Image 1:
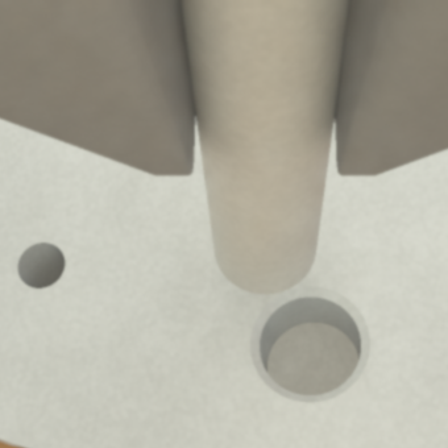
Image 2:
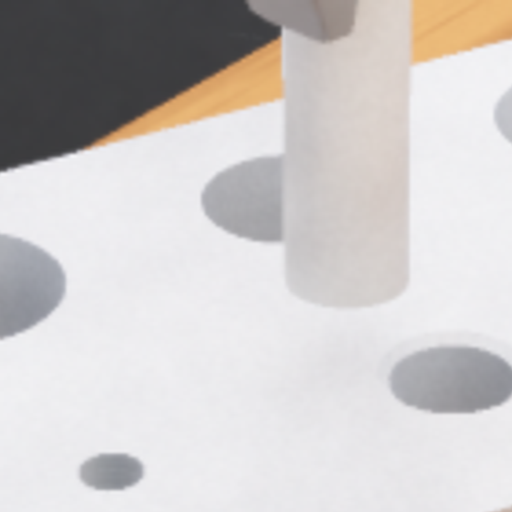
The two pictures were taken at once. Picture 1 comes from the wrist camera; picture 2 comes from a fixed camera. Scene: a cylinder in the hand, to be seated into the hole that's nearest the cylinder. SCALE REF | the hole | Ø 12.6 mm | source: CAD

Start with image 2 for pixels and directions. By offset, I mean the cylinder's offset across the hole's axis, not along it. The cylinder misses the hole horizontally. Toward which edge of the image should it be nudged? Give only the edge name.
right

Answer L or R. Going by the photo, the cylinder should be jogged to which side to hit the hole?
R

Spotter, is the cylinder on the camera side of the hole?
No

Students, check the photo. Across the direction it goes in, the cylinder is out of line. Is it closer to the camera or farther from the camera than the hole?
Farther

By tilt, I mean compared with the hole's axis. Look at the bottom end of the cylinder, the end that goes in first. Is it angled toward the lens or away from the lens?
toward

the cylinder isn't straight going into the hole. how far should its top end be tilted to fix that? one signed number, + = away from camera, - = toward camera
-6°
